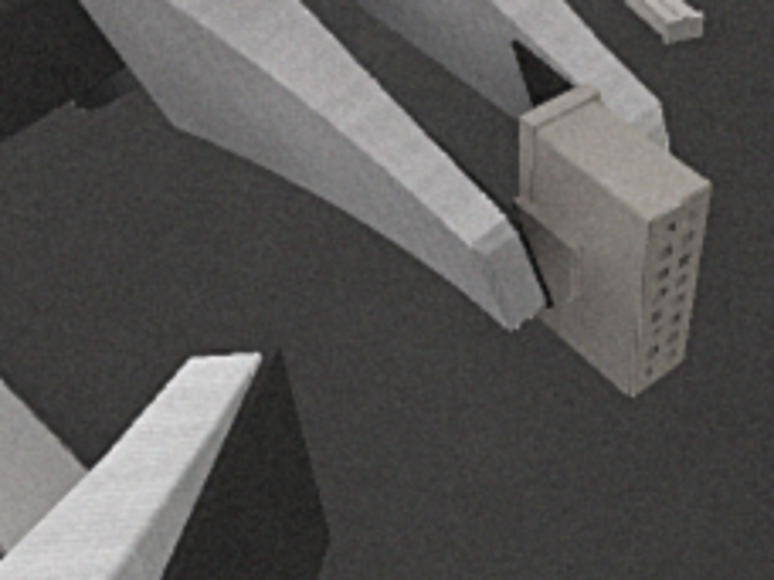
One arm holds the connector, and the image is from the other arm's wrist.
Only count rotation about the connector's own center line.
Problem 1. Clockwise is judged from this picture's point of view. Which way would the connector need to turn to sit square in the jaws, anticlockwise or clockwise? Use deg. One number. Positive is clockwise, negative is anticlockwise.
-17

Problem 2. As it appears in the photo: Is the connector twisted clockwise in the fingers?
yes

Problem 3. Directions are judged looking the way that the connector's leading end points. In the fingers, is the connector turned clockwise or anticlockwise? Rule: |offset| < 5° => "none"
anticlockwise

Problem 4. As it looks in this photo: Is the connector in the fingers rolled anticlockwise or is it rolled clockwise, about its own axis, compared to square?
clockwise
